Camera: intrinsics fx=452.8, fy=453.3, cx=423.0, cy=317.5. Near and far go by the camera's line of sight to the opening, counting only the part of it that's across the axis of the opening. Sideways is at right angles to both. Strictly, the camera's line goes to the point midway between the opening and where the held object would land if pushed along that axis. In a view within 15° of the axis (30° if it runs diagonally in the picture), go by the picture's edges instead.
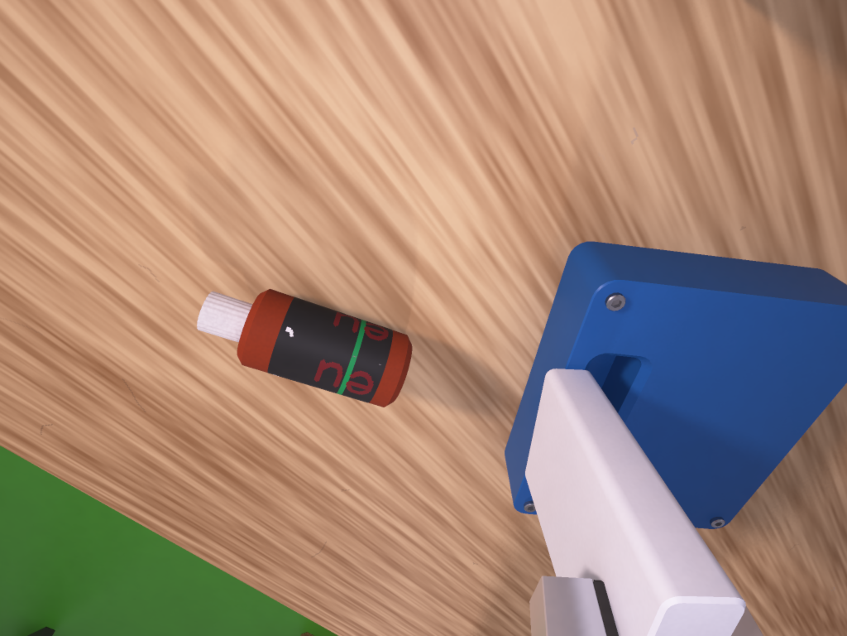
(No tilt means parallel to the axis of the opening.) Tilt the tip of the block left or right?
Right

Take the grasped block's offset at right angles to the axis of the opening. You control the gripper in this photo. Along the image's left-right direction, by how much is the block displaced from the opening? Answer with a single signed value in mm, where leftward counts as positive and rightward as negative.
+12 mm

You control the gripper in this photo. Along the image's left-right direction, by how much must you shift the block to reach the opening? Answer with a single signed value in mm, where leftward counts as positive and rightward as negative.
-12 mm

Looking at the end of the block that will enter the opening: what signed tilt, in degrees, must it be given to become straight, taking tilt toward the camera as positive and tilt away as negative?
7°

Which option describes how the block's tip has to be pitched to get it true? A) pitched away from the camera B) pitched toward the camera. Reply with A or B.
B

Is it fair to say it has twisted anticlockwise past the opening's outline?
Yes

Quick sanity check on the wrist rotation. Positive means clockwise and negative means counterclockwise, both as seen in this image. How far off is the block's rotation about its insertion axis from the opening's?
-3°
